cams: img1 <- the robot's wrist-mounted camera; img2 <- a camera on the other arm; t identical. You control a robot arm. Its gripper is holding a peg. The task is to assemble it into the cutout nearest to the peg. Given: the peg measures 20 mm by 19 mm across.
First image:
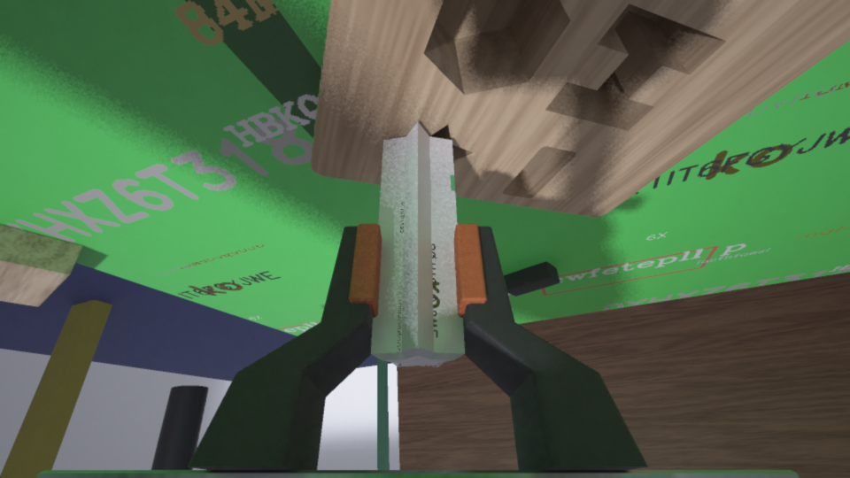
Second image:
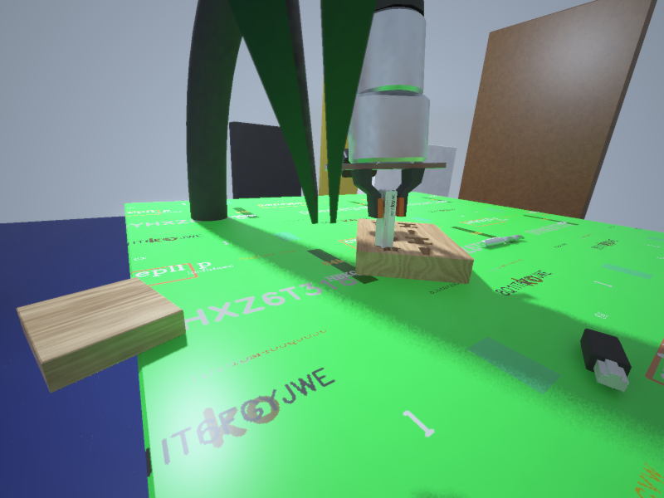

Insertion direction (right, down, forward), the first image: [-0.06, -0.86, 0.50]
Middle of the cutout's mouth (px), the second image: [390, 248]
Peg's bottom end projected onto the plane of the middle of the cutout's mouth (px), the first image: [417, 143]
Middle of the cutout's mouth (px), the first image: [432, 155]
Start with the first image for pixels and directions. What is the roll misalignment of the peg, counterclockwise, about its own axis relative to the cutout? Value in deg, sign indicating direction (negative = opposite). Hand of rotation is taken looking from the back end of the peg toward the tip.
19
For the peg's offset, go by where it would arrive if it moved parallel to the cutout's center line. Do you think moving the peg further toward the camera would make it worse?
Yes
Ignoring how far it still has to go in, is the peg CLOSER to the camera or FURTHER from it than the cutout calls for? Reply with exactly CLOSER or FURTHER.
CLOSER
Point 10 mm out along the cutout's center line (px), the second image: [391, 239]
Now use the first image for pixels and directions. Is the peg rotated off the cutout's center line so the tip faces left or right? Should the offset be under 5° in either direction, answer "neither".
neither
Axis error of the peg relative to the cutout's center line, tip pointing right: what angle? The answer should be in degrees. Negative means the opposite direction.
3
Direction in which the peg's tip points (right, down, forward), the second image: [0.00, 0.94, 0.33]
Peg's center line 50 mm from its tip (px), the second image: [387, 201]
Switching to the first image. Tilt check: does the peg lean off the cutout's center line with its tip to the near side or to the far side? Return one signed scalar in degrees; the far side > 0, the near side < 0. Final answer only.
-1
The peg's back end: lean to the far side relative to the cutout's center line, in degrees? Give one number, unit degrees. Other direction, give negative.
1
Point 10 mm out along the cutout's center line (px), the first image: [434, 180]
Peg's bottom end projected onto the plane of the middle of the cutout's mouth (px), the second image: [384, 246]
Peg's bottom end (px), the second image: [384, 246]
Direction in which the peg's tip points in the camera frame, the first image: [0.00, -0.87, 0.49]
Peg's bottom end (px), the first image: [417, 144]
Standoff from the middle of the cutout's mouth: 0.6 mm
